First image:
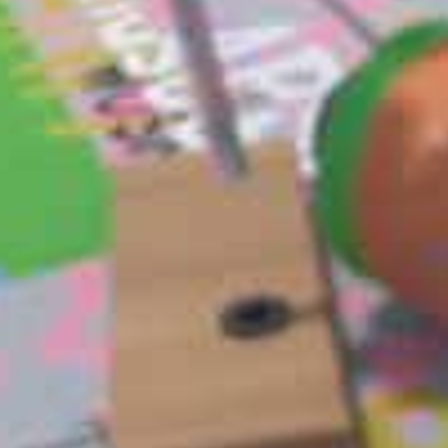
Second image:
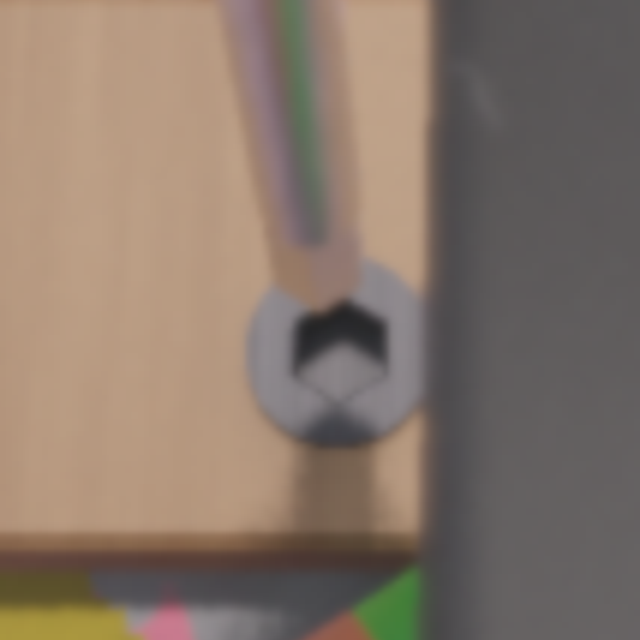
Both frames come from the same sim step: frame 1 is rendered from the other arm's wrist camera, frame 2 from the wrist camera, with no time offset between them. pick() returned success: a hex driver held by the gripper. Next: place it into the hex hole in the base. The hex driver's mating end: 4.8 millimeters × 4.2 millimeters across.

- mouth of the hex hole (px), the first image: (255, 313)
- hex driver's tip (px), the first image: (233, 179)
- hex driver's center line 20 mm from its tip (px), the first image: (196, 42)
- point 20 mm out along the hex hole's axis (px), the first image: (234, 181)
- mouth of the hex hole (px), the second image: (339, 348)
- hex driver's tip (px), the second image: (319, 264)
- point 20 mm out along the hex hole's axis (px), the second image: (319, 269)
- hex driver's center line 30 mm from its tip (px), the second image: (284, 31)
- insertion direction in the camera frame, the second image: [0.00, 0.40, 0.92]
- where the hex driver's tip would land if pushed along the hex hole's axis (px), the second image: (339, 344)
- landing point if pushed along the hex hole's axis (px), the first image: (253, 313)

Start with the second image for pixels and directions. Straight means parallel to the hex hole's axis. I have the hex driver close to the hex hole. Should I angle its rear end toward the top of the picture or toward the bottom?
Bottom

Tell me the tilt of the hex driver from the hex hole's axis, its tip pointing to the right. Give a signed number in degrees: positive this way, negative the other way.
0

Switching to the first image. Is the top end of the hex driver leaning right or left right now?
Left
